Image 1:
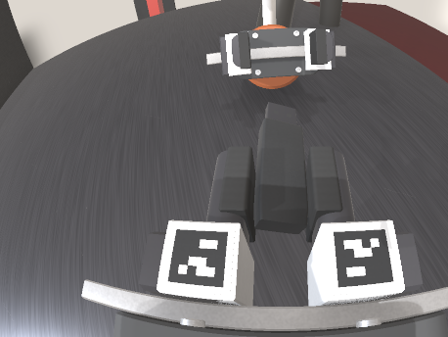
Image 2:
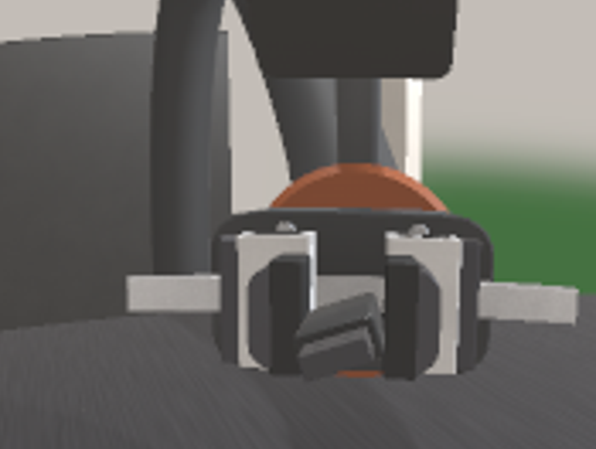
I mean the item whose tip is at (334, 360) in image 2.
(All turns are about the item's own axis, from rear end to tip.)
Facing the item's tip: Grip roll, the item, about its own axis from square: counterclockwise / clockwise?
counterclockwise
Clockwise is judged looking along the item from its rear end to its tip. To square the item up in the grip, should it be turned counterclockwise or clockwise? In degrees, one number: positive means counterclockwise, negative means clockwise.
19
